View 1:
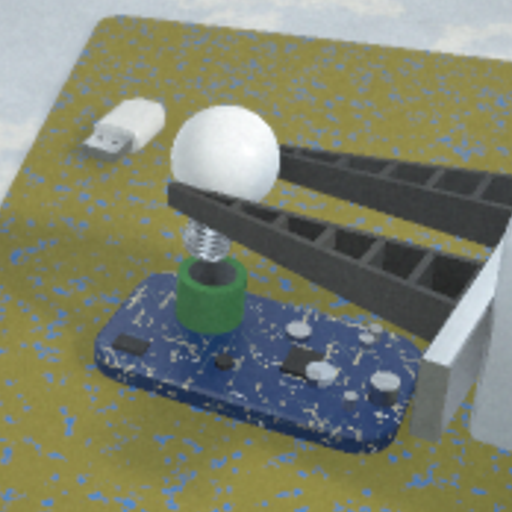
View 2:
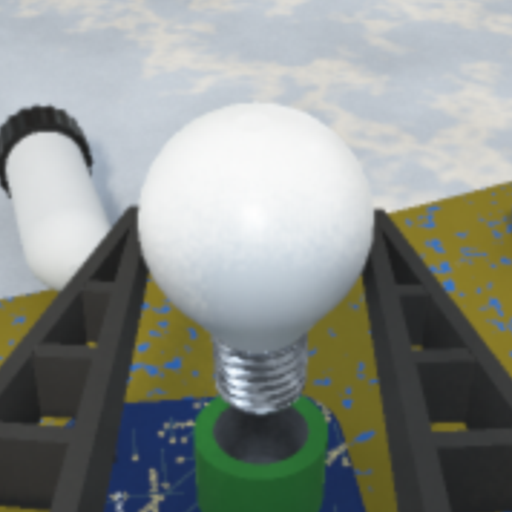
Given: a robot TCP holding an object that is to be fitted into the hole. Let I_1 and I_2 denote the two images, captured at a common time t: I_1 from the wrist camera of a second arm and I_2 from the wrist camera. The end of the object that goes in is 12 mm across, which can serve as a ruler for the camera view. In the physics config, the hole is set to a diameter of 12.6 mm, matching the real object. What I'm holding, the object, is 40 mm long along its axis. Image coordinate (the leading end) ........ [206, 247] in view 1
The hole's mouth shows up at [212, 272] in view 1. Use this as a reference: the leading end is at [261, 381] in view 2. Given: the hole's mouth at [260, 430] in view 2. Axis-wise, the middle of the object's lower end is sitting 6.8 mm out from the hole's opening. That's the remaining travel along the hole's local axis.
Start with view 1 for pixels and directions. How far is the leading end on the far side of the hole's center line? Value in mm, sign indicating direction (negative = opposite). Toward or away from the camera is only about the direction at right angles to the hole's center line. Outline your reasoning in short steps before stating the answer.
View 1: leading end at [206, 247], hole at [212, 272]
View 2: leading end at [261, 381], hole at [260, 430]
Let g be the gap along the axis, d the offset away from view 1's camera, and s the offset to the right in view 1
s ≈ -2.1 mm
In view 1 it looks 6.2 mm out along the axis: 0.82 g + 0.57 d = 6.2
In view 2 it looks 0.0 mm across the axis (right is positive): 0.89 d + 0.46 s = 0.0
Solving: g = 6.8 mm, d = 1.1 mm
So: 1.1

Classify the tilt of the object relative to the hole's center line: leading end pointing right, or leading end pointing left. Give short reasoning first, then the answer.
Leading end at [206, 247]
30 mm back along its center line: [227, 150]
If it were straight, that would be at [215, 143]
The difference has a component of 12.8 px right
At about 4.19 px/mm, that's 12.8 / 4.19 = 3.1 mm
Its upper end leans asin(3.1 / 30) = 6° that way, so its leading end points left
So: left

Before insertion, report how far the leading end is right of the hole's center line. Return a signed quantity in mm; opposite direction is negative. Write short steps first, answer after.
Leading end at [206, 247], hole at [212, 272]
Gap along the axis ≈ 6.8 mm
Pushed straight in, it lands at [204, 269]
Its miss has a component of 8.4 px left
Scale that way ≈ 3.94 px/mm
Offset = 8.4 / 3.94 = 2.1 mm
So: -2.1

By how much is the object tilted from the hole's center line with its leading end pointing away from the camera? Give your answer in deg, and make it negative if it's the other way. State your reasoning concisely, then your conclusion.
Leading end at [206, 247]
30 mm back along its center line: [227, 150]
If it were straight, that would be at [215, 143]
The difference has a component of 4.9 px closer to the camera
At about 2.01 px/mm, that's 4.9 / 2.01 = 2.4 mm
Its upper end leans asin(2.4 / 30) = 5° that way, so its leading end points farther from the camera
So: 5
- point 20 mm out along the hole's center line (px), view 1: [218, 205]
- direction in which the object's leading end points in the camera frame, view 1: [-0.19, 0.85, 0.50]
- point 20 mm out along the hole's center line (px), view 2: [262, 312]
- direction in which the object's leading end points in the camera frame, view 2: [0.05, 0.86, 0.51]
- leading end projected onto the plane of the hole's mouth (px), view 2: [260, 417]
